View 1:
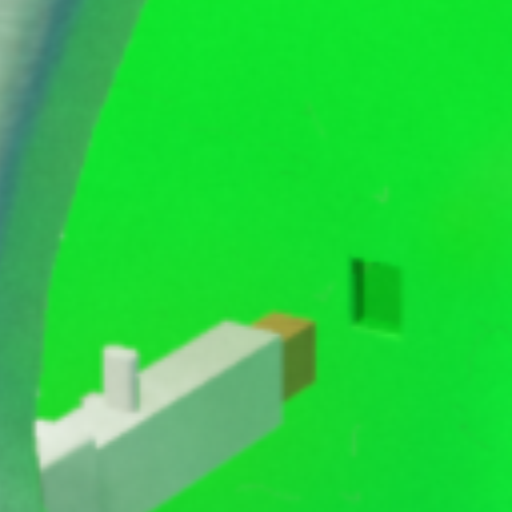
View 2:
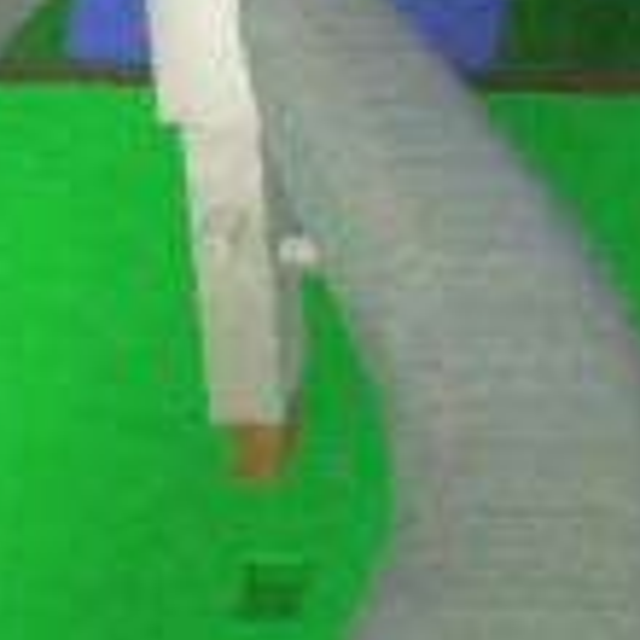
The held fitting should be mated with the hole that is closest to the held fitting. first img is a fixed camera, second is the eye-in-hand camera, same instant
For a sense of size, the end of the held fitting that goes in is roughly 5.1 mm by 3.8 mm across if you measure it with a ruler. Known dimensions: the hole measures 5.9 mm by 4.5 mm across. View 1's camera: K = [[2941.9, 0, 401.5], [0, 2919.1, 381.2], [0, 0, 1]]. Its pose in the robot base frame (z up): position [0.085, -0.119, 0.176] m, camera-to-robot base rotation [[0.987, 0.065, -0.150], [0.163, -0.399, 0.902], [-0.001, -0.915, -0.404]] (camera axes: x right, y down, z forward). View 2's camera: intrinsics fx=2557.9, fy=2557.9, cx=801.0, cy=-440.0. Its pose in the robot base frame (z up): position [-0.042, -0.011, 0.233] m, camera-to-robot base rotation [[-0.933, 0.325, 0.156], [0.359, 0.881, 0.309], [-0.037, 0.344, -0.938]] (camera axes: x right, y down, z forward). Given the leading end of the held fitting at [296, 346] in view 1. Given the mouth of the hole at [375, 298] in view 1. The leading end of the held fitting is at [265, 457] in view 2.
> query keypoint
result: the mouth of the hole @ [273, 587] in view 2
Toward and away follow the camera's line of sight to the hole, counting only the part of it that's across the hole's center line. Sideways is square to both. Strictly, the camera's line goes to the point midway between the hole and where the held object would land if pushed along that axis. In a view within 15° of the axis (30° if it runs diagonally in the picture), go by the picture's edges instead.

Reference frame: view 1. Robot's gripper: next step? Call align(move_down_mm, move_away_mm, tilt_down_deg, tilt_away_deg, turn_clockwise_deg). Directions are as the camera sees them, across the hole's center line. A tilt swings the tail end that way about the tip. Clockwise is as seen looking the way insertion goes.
align(0.2, -0.2, 0, 0, 0)
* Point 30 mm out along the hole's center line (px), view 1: [165, 431]
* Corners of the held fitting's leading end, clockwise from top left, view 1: [275, 311], [316, 320], [317, 380], [276, 371]
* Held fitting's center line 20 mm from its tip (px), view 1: [149, 438]
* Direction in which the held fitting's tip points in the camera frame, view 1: [0.51, -0.35, 0.79]
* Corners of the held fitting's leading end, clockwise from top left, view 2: [247, 433], [300, 434], [284, 483], [230, 481]
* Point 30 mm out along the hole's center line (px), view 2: [242, 239]
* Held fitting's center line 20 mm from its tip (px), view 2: [244, 219]
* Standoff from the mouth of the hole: 11.6 mm
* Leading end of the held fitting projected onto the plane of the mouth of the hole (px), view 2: [277, 587]
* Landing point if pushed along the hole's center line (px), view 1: [372, 297]
